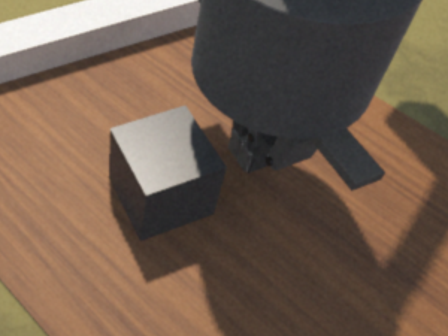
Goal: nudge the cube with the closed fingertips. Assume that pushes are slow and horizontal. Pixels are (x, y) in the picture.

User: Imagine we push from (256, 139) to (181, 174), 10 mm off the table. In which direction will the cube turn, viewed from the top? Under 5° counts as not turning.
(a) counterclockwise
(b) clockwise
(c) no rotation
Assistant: c
